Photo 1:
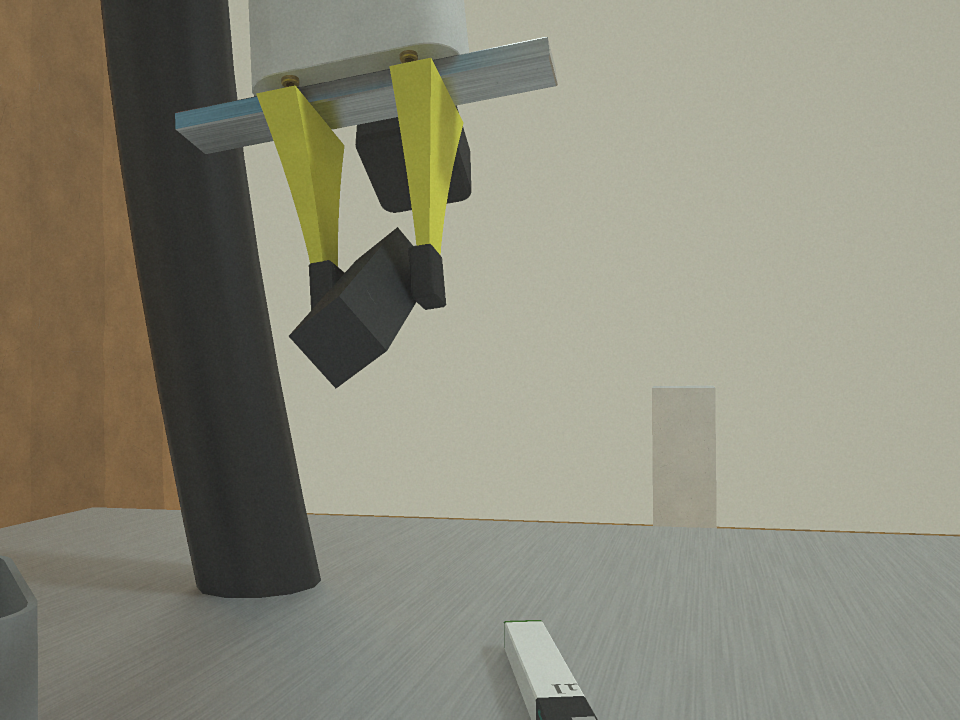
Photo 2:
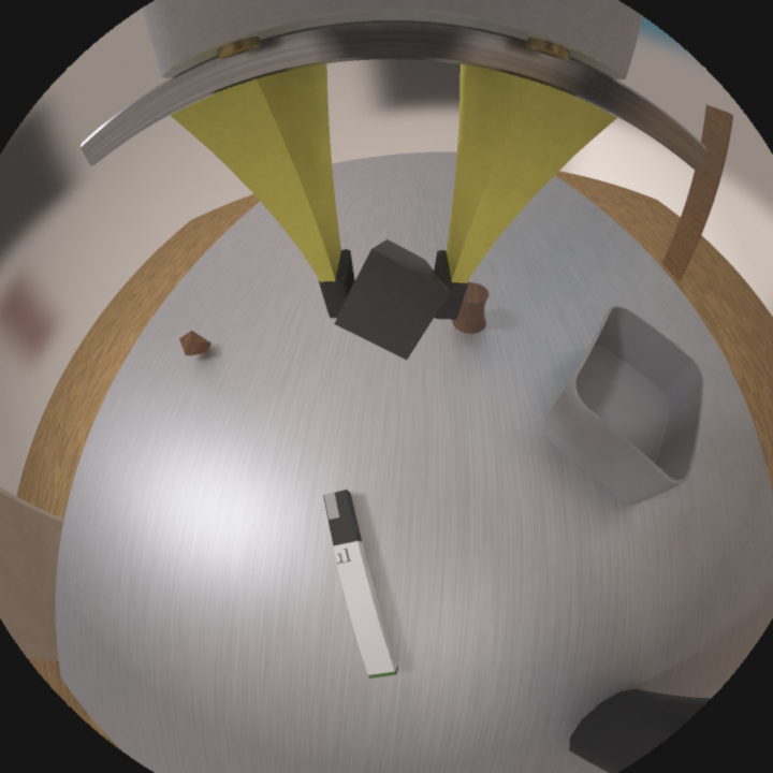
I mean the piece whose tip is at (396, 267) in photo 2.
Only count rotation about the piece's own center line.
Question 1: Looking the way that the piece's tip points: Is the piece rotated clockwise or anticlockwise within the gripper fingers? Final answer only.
Clockwise
